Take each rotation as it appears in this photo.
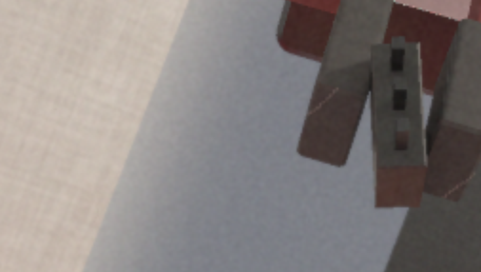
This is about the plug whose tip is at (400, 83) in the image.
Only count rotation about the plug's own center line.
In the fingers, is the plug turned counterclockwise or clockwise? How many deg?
18 degrees counterclockwise

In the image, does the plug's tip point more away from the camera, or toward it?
Toward

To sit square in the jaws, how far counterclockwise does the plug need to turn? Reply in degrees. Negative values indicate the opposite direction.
-18
